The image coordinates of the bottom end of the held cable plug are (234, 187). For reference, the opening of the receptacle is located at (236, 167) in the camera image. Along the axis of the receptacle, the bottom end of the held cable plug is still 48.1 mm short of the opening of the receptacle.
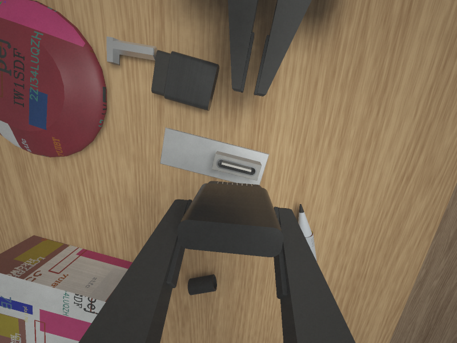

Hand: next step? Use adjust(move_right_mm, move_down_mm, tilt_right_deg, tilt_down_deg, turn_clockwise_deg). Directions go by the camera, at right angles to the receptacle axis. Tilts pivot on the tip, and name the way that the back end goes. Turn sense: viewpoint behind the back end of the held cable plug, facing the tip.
adjust(0.0, 0.0, 0, 0, 10)
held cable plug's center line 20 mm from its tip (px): (233, 201)
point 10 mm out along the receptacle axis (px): (236, 170)
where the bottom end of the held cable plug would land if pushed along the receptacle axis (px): (236, 167)
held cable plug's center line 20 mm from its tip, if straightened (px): (233, 201)
